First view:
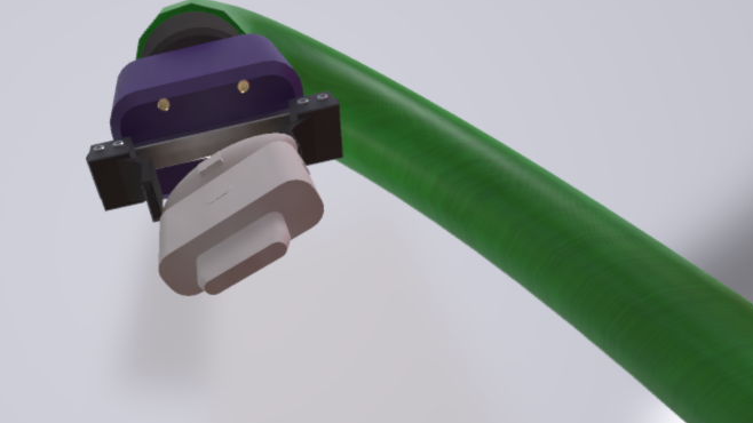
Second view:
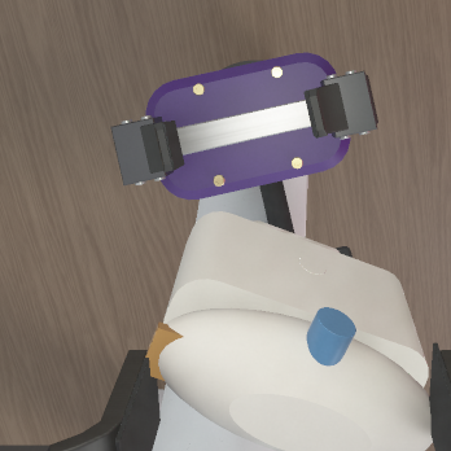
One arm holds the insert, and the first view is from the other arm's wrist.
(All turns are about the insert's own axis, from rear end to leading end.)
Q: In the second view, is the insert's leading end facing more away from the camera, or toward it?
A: away

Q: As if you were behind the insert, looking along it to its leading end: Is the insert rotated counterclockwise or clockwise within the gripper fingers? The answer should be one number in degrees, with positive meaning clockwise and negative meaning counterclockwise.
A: 23

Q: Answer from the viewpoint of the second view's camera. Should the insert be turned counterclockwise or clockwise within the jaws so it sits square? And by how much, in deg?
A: counterclockwise, 23 degrees
